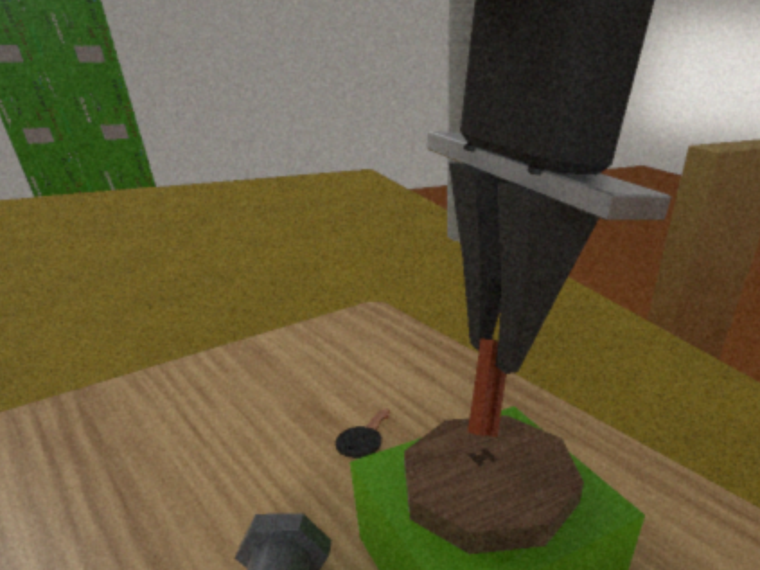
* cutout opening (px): (482, 457)
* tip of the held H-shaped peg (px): (482, 434)
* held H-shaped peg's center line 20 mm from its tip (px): (490, 380)
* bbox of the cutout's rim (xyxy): [468, 447, 497, 466]
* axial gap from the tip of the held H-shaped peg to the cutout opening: 11.0 mm
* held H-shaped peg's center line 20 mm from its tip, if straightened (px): (484, 388)
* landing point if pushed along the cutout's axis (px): (481, 457)
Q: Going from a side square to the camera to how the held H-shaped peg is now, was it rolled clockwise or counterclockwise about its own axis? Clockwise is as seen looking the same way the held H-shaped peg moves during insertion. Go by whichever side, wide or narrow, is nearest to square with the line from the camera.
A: counterclockwise
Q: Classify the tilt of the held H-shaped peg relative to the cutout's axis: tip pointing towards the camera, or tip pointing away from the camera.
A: towards
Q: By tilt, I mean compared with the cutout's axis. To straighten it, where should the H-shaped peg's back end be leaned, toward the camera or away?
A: It should be leaned toward the camera.
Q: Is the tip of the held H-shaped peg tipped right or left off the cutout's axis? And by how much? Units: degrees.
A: 5° left
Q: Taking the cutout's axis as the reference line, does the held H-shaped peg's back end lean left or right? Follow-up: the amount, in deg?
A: 5° right
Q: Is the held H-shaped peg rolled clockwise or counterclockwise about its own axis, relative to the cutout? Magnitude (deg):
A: Hard to tell from this view: somewhere between 17° clockwise and 15° counterclockwise. I'd look again from closer, or from another side.
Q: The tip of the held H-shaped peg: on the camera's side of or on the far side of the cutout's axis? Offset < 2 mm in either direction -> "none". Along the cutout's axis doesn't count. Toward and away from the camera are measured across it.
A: none
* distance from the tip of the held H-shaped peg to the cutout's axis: 0.7 mm
